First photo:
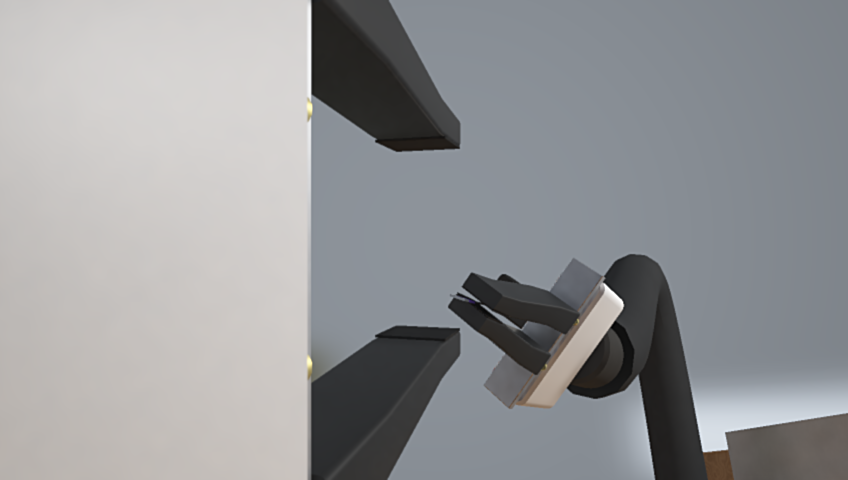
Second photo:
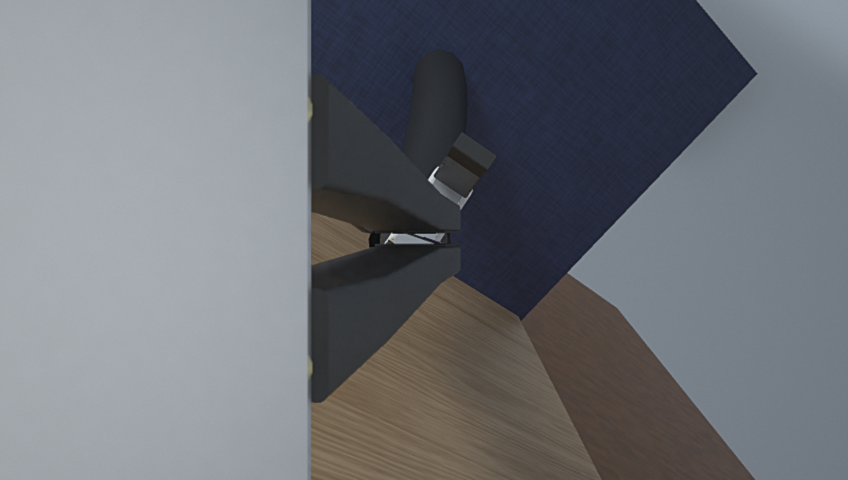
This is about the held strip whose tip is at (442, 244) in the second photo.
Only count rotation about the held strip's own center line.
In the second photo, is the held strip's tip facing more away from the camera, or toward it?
Away
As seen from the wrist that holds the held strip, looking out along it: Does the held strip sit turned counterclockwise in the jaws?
No
